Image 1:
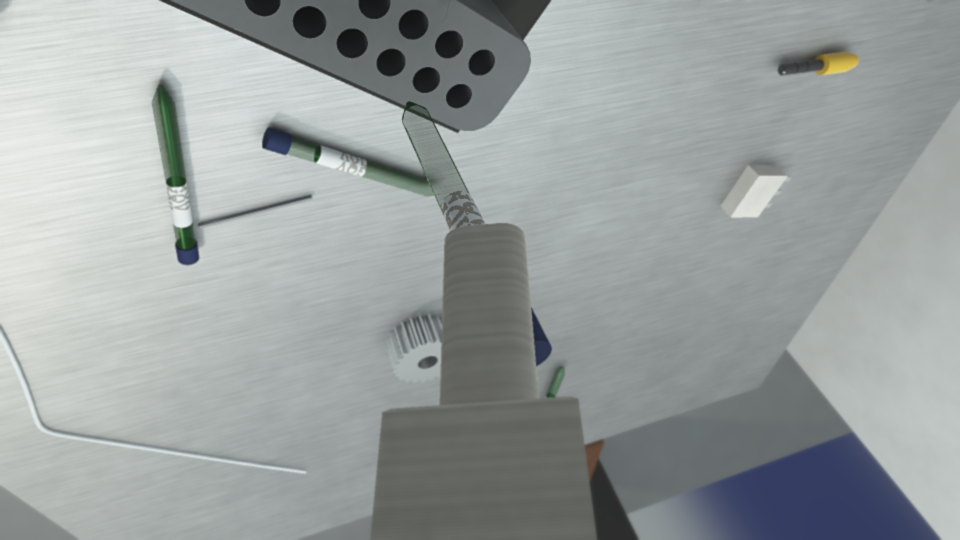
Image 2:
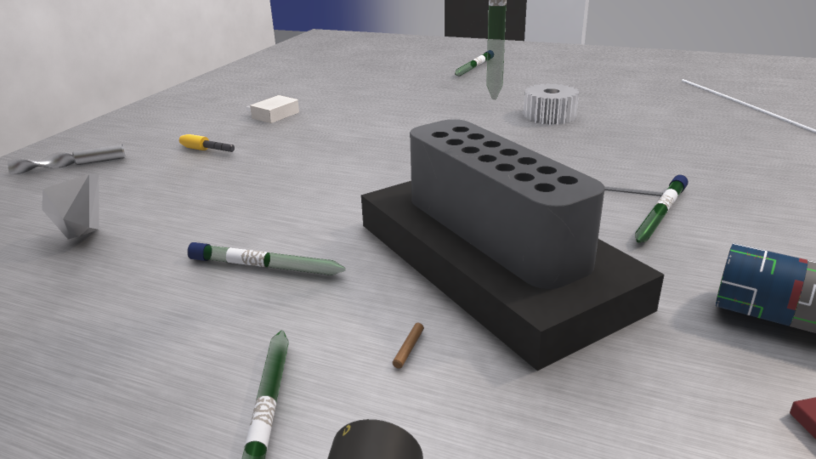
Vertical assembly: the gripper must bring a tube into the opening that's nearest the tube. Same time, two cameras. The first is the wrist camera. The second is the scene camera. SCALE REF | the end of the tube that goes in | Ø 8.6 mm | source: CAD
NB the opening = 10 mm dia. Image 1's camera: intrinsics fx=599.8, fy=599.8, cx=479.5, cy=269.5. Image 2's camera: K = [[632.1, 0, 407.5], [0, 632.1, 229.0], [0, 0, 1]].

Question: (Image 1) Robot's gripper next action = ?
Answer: It's lined up and straight, so guide it straight in.
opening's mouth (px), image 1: (391, 62)
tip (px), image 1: (409, 104)
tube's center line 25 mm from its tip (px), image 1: (431, 151)
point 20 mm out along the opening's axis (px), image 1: (405, 94)
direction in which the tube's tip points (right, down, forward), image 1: [-0.33, -0.71, 0.63]
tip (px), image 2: (494, 99)
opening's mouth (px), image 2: (491, 144)
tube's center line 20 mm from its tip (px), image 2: (495, 61)
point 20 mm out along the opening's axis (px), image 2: (493, 108)
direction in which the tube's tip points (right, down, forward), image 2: [0.03, 0.87, 0.48]
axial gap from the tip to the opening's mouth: 25 mm
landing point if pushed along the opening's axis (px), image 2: (492, 143)
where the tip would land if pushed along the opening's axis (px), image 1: (390, 63)
